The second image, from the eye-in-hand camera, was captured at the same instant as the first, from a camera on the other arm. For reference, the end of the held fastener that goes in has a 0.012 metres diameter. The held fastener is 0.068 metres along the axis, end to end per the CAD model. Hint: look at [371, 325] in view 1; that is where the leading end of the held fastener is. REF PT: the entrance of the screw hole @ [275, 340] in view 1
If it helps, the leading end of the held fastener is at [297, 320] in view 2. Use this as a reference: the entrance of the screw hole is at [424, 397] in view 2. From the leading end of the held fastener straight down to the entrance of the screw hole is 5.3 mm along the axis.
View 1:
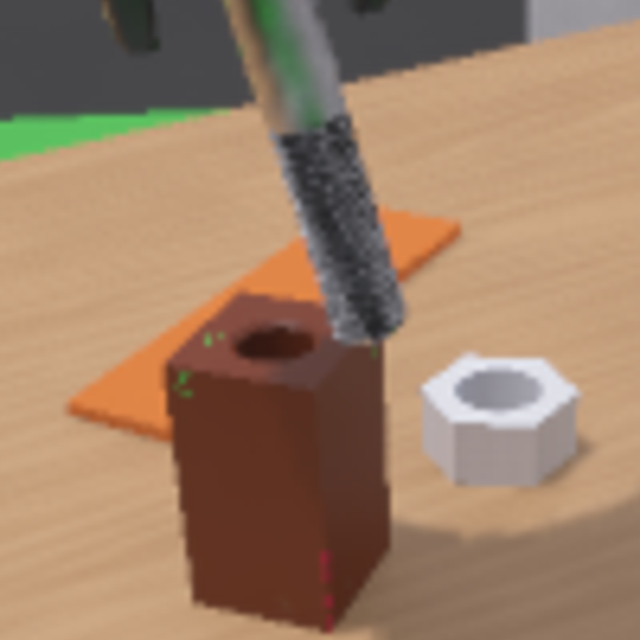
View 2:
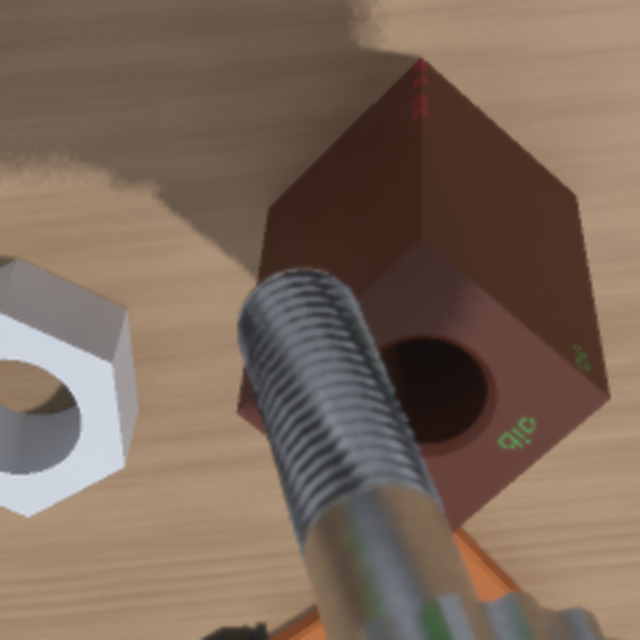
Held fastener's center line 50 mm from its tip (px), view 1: [273, 9]
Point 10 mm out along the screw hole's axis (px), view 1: [270, 282]
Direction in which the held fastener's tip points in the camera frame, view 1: [0.28, 0.74, 0.61]
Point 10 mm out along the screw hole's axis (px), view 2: [424, 453]
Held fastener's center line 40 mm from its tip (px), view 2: [390, 583]
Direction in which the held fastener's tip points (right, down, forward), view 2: [-0.23, -0.52, 0.82]
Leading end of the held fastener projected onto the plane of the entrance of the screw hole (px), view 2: [300, 292]
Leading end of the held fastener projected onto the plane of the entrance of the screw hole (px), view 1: [373, 356]
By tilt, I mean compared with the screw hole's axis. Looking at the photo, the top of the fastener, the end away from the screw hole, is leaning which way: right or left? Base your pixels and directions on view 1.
left
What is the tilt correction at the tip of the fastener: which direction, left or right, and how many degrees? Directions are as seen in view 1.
Left, 13°
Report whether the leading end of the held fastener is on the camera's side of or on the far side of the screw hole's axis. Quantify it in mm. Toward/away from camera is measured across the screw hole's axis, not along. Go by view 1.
Camera's side, 7.5 mm
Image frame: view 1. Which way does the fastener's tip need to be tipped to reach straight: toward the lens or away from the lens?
Toward the lens, by 3°.
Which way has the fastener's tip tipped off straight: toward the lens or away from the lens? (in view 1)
Away from the lens, by 3°.
